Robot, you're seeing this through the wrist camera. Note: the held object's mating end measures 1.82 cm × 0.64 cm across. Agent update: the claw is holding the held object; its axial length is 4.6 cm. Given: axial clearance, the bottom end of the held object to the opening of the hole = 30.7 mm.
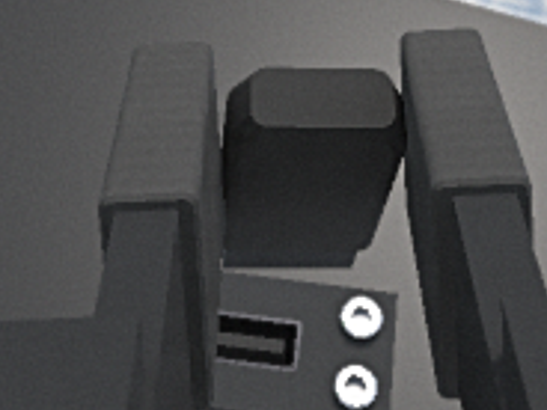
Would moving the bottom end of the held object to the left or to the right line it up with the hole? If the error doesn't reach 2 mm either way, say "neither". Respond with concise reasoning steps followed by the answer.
Leading end at (286, 246), hole at (237, 338)
Gap along the axis ≈ 30.7 mm
Pushed straight in, it lands at (288, 336)
Its miss has a component of 51.2 px to the right
Scale that way ≈ 6.34 px/mm
Offset = 51.2 / 6.34 = 8.1 mm
=> Left
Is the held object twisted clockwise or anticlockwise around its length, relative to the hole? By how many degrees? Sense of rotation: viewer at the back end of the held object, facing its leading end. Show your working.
Across its leading end, its midline runs from (222, 246) to (349, 246)
Matched to the hole, that would run from (223, 235) to (349, 257)
So it's rolled about 9° anticlockwise
=> Anticlockwise, 9°
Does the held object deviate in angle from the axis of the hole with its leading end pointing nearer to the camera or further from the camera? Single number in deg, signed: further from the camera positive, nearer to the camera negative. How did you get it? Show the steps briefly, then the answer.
Leading end at (286, 246)
30 mm back along its center line: (308, 157)
If it were straight, that would be at (283, 137)
The difference has a component of 20.6 px nearer to the camera
At about 7.31 px/mm, that's 20.6 / 7.31 = 2.8 mm
Its back end leans asin(2.8 / 30) = 5° that way, so its leading end points further from the camera
=> 5
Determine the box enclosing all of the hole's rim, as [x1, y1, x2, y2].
[176, 310, 298, 368]
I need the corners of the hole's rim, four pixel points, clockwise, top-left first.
(184, 310), (298, 324), (292, 368), (176, 352)
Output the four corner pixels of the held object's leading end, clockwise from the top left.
(222, 223), (348, 224), (351, 269), (222, 269)
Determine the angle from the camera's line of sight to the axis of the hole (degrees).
22°
